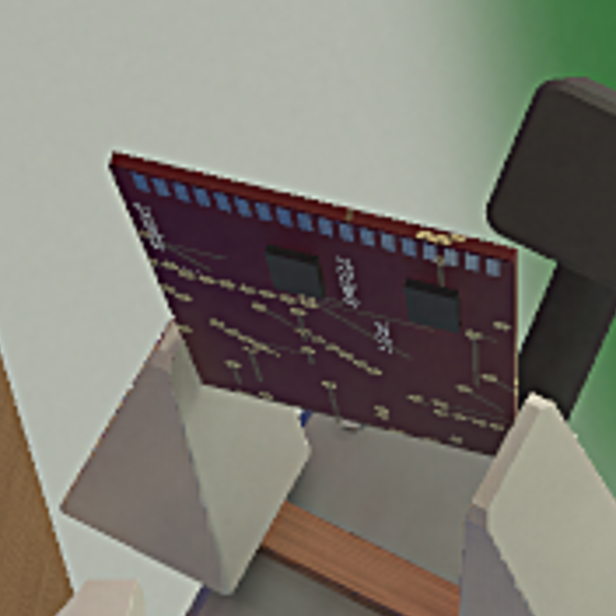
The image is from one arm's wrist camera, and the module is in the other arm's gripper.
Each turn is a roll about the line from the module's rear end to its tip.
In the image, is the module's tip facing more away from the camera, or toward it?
Toward
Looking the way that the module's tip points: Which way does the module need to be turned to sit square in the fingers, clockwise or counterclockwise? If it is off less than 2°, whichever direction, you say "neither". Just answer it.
Counterclockwise
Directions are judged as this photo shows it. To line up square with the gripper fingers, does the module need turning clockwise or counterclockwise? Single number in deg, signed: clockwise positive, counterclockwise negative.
12
